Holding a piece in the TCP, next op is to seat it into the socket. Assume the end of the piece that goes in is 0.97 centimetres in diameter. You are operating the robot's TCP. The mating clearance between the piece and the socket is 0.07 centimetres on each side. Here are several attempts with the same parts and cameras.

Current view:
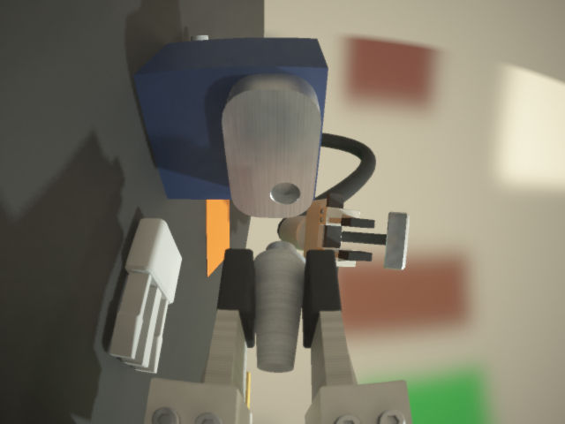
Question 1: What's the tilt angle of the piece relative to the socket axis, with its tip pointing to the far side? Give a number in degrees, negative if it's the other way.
0
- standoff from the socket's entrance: 27.8 mm

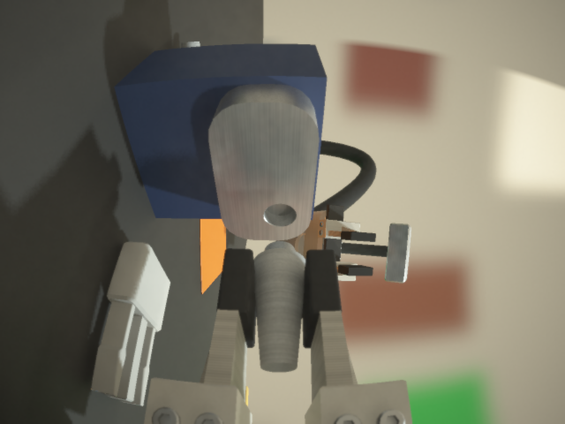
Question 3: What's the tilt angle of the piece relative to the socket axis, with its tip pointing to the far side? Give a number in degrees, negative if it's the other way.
0
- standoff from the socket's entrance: 15.2 mm

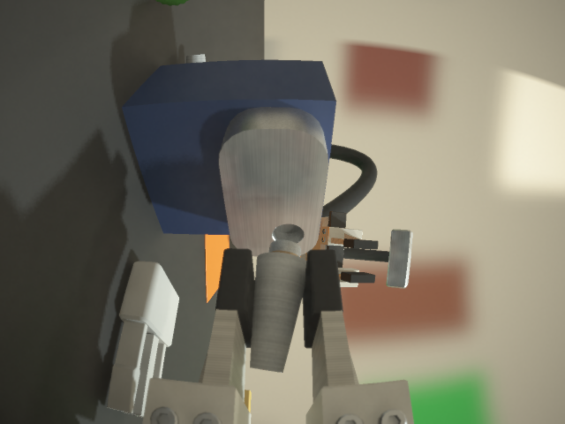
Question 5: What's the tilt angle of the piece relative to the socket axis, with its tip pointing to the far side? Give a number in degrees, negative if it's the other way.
-15
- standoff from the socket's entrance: 12.0 mm
